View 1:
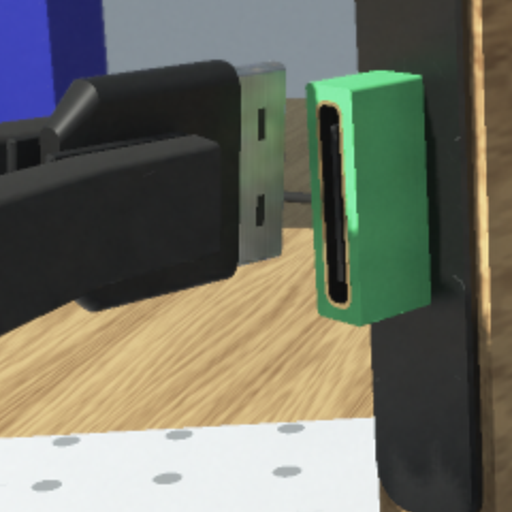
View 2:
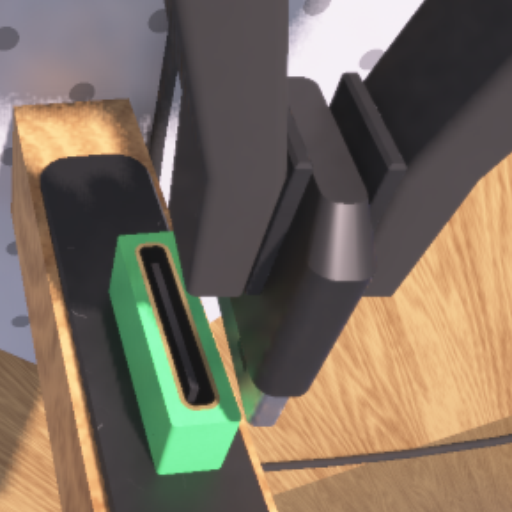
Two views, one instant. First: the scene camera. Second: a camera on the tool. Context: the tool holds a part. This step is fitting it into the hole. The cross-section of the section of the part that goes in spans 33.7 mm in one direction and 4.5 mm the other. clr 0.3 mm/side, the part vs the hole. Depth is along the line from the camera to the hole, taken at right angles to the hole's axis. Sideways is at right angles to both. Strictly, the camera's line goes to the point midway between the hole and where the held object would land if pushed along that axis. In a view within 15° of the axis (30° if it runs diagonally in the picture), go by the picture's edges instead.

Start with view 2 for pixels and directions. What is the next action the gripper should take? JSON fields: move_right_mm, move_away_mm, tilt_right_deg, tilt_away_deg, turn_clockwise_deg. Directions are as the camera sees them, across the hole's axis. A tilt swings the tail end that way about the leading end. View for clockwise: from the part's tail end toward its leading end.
{"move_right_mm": -10.6, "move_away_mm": 2.9, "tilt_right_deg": -1, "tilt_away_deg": 1, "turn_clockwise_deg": -6}
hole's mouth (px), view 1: (333, 205)
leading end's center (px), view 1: (276, 159)
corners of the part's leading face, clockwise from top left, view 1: (270, 59), (287, 64), (283, 258), (266, 251)
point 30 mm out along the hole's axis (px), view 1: (188, 242)
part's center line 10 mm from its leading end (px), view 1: (228, 169)
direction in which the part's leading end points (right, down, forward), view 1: [0.70, -0.16, 0.70]
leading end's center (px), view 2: (238, 333)
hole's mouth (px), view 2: (174, 319)
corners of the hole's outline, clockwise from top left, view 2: (137, 247), (163, 245), (217, 404), (186, 407)
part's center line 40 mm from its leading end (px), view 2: (311, 153)
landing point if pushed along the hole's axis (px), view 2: (231, 352)
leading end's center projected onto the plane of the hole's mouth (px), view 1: (301, 154)
